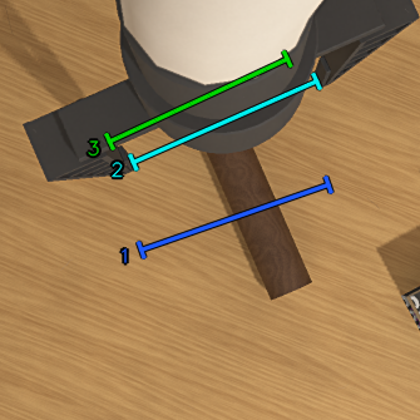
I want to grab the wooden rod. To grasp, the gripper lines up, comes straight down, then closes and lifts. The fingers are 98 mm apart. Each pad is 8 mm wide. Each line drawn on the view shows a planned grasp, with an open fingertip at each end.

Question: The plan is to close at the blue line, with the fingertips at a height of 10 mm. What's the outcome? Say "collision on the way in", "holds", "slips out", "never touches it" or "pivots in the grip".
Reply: holds
